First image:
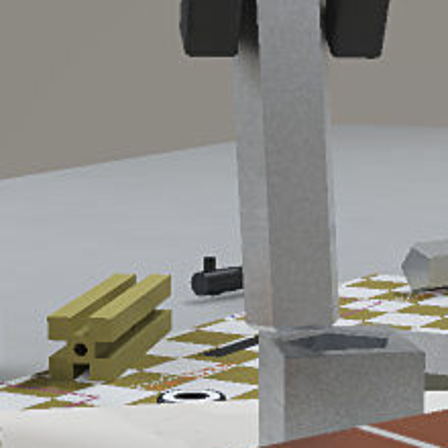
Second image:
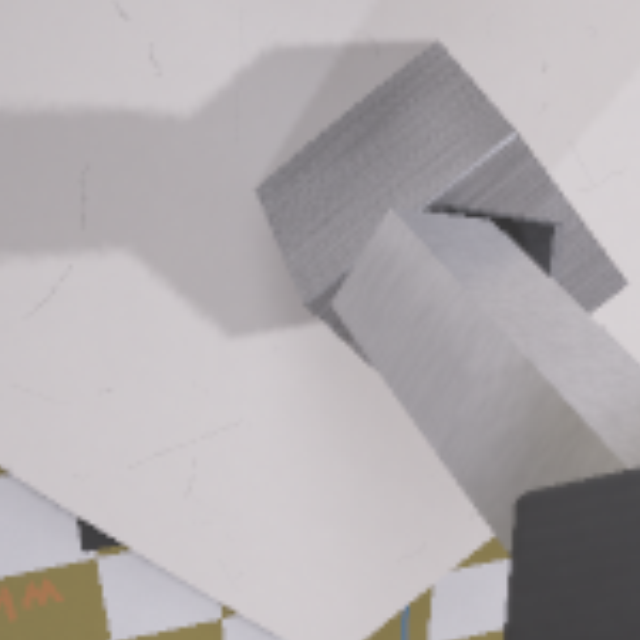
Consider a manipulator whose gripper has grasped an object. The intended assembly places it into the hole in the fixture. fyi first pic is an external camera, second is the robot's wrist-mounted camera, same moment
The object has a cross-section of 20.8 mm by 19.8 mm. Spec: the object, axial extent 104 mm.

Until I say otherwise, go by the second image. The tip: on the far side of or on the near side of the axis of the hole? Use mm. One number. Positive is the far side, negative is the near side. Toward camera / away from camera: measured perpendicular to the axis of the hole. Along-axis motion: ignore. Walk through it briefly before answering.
The second image: tip at (415, 279), hole at (476, 293)
The first image: tip at (296, 327), hole at (339, 339)
Let g be the gap along the axis, d the offset away from the second image's camera, and s the offset to the right in the second image
s ≈ -5.2 mm
In the second image it looks -5.3 mm out along the axis: 0.63 g + 0.78 d + 0.02 s = -5.3
In the first image it looks 2.4 mm out along the axis: 0.98 g + 0.01 d + 0.19 s = 2.4
Solving: g = 3.6 mm, d = -9.5 mm
Answer: -9.5

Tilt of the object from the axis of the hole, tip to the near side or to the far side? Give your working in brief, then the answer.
Tip at (415, 279)
30 mm back along its center line: (528, 411)
If it were straight, that would be at (508, 436)
The difference has a component of 9.1 px to the near side
At about 7.12 px/mm, that's 9.1 / 7.12 = 1.3 mm
Its rear end leans asin(1.3 / 30) = 2° that way, so its tip points to the far side
Answer: Far side

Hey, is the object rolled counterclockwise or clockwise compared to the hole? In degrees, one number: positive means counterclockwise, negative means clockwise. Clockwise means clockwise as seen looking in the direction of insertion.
0

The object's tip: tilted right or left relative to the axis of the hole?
Left
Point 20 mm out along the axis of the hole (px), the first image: (339, 248)
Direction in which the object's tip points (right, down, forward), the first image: [0.04, 0.99, 0.14]
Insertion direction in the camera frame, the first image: [-0.01, 0.97, 0.24]
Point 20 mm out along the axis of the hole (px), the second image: (536, 387)
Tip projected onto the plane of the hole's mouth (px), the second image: (406, 263)
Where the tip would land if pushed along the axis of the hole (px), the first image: (296, 344)

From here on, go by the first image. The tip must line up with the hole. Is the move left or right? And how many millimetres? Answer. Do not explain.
9.3 mm right

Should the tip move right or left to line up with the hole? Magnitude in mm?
9.3 mm right
